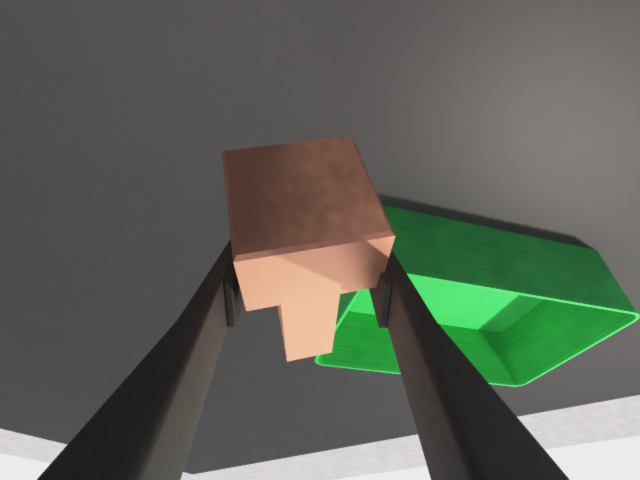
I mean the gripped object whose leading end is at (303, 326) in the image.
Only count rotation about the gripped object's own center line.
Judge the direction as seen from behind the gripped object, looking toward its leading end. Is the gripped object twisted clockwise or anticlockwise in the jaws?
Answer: anticlockwise
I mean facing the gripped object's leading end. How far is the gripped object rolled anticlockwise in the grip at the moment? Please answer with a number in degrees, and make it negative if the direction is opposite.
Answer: -12
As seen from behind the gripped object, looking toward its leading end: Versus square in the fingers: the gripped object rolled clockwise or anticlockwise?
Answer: anticlockwise
